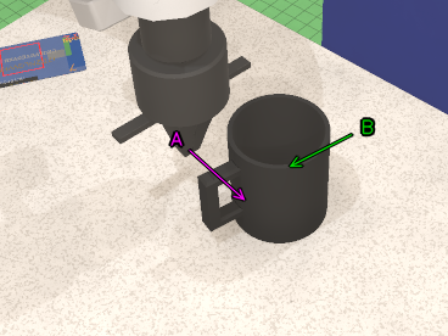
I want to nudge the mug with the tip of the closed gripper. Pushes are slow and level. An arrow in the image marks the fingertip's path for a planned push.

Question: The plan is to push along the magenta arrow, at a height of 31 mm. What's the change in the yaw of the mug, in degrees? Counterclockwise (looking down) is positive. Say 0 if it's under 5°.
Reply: 27
